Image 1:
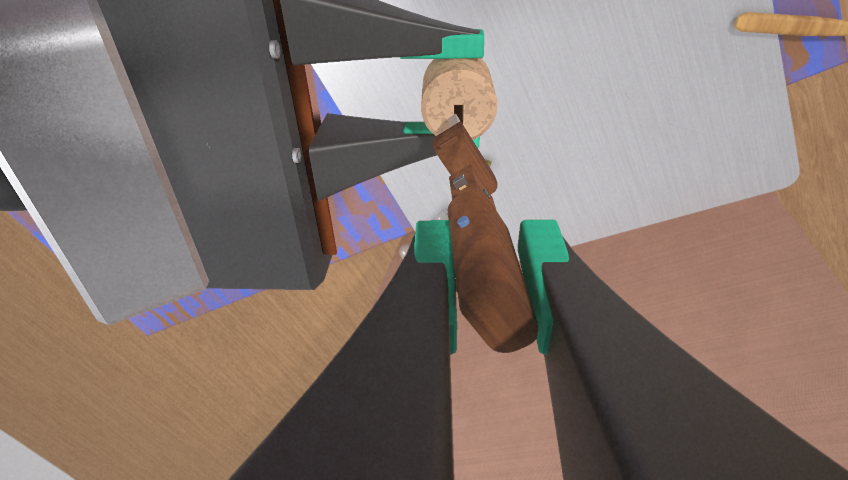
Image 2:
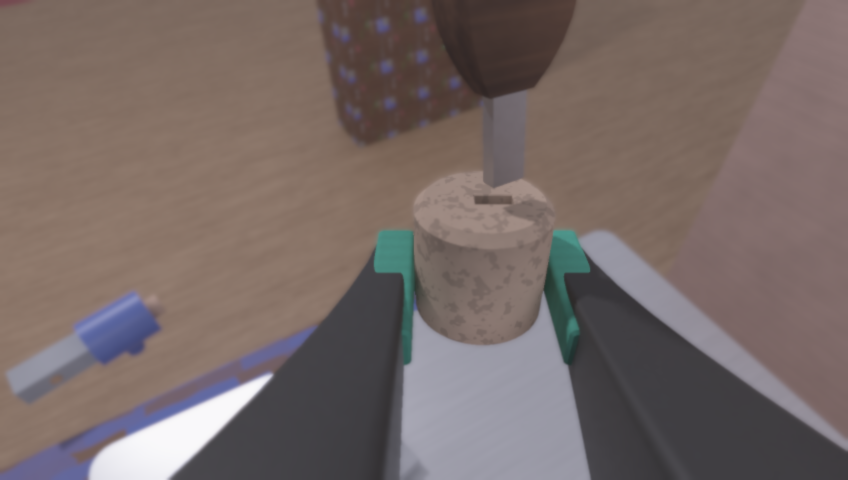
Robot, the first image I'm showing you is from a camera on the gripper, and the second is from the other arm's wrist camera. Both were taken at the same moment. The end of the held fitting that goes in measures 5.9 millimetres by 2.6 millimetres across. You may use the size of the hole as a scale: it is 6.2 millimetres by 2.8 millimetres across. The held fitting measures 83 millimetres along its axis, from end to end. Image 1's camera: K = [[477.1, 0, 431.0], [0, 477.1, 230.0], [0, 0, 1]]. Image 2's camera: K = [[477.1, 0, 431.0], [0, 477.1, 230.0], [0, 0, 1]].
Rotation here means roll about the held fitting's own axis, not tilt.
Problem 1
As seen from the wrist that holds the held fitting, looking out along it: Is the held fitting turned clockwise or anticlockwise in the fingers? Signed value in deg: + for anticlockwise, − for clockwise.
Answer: +32
